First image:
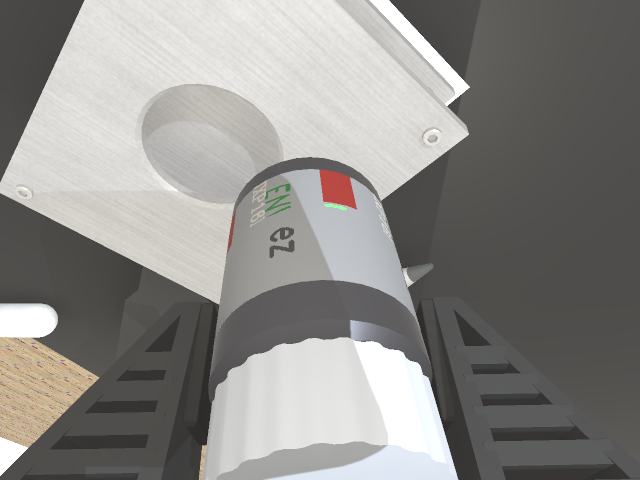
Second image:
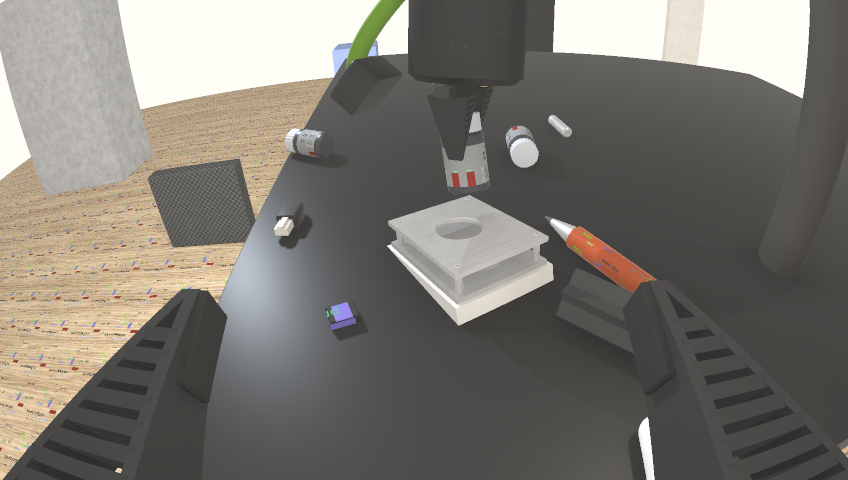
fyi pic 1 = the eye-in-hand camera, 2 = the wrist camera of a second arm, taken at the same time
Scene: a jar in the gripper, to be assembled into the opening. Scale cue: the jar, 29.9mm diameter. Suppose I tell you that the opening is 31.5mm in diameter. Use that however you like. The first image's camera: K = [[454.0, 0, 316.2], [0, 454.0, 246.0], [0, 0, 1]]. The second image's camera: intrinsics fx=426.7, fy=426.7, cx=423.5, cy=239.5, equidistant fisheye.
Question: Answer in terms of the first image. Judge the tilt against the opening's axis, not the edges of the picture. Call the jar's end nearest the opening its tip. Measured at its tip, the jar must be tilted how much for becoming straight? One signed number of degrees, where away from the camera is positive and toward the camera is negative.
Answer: -8°
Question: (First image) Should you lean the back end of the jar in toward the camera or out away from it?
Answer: away
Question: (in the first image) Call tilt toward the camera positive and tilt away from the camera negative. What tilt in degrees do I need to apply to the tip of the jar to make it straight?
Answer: +8°
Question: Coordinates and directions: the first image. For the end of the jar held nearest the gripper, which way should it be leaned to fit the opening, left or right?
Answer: left
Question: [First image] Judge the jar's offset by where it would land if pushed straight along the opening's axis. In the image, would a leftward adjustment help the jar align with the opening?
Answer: Yes
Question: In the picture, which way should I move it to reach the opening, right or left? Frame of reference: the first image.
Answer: left
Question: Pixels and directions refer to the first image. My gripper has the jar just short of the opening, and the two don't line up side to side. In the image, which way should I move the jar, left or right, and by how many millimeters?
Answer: Left, 23 mm
